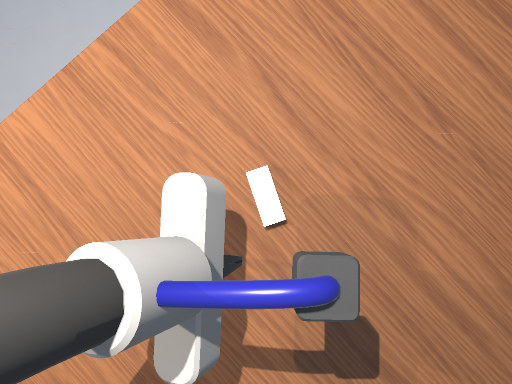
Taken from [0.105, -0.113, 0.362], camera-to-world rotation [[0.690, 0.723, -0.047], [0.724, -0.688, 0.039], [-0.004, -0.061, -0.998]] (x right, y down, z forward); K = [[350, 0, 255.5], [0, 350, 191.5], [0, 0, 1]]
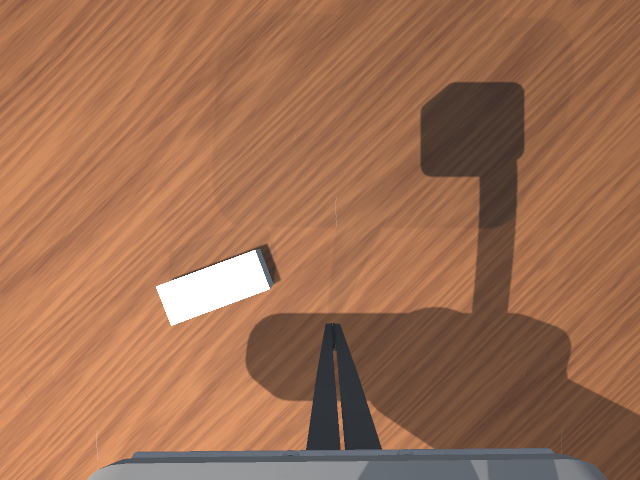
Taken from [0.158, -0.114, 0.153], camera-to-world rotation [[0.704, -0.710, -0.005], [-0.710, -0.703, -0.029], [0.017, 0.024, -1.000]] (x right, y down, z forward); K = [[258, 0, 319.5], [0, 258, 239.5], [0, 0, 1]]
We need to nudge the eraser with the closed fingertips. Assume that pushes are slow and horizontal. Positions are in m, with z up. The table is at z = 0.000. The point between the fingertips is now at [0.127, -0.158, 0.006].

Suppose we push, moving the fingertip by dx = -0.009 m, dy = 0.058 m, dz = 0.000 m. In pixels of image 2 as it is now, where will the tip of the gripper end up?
[248, 267]

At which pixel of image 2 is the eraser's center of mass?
[217, 285]

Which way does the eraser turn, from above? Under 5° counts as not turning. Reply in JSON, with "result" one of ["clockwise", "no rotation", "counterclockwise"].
{"result": "counterclockwise"}

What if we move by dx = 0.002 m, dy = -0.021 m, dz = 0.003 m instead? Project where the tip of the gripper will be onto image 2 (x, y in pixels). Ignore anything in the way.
[361, 352]
